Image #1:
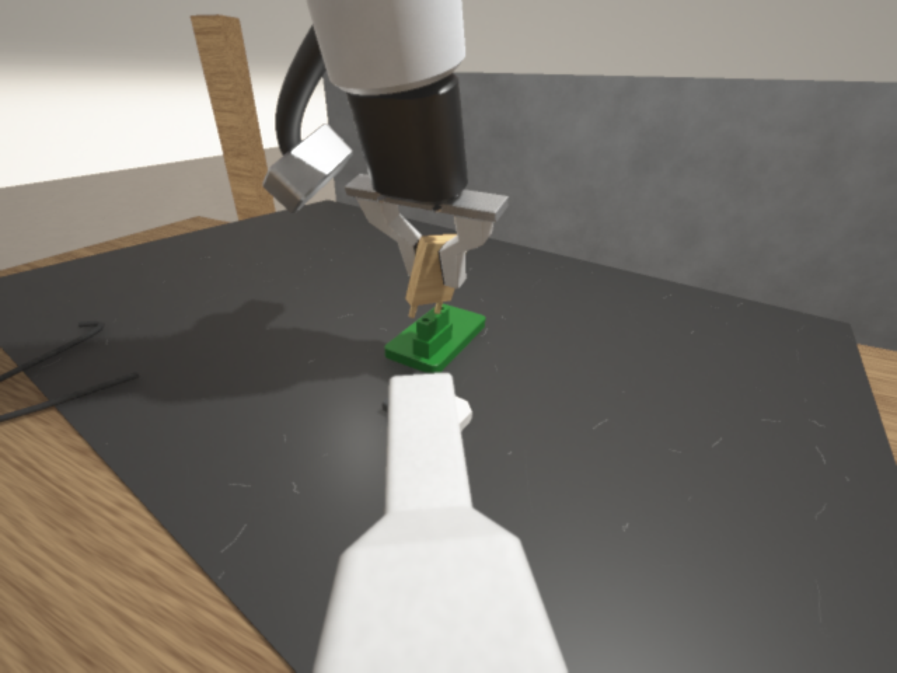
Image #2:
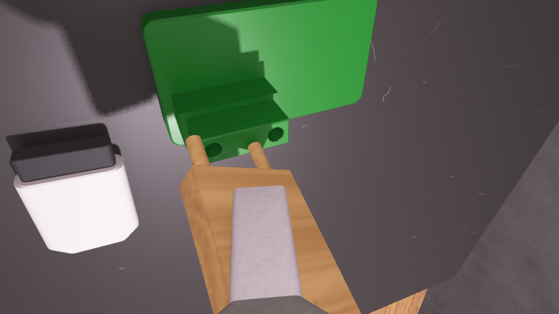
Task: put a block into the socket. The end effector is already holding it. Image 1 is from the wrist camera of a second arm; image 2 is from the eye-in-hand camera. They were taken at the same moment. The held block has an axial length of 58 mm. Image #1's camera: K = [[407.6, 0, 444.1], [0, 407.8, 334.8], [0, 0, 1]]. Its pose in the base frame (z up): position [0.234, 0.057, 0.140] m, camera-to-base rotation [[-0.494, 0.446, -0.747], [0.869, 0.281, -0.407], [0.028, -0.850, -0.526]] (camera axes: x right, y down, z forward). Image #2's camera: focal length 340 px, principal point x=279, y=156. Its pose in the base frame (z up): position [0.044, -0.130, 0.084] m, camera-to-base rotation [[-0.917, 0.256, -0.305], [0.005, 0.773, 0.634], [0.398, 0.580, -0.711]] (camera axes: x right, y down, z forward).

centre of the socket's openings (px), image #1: x=433, y=313
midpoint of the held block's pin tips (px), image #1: x=424, y=314
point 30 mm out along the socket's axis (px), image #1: x=434, y=273
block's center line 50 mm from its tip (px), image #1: x=442, y=250
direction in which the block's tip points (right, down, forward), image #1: [-0.25, 0.74, 0.62]
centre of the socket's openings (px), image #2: x=245, y=142
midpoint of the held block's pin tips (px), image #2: x=225, y=142
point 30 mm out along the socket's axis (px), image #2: x=286, y=210
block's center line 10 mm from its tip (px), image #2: x=235, y=169
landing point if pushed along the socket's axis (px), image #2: x=223, y=139
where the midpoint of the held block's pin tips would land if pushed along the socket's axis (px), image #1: x=424, y=316
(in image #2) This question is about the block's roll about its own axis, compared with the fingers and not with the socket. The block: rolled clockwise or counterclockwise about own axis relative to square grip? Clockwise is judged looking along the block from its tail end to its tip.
clockwise
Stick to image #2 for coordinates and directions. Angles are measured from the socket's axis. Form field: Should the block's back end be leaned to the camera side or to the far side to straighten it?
The back end should be leaned 14° to the camera side.
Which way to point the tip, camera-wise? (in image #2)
Away from the camera.
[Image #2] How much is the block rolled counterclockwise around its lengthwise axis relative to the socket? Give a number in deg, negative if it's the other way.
-28
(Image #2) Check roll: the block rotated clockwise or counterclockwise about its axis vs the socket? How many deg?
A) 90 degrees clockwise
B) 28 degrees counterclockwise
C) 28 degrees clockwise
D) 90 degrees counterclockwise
C
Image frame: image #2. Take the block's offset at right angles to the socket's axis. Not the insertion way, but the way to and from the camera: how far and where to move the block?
5.2 mm farther from the camera
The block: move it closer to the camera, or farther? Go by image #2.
Farther
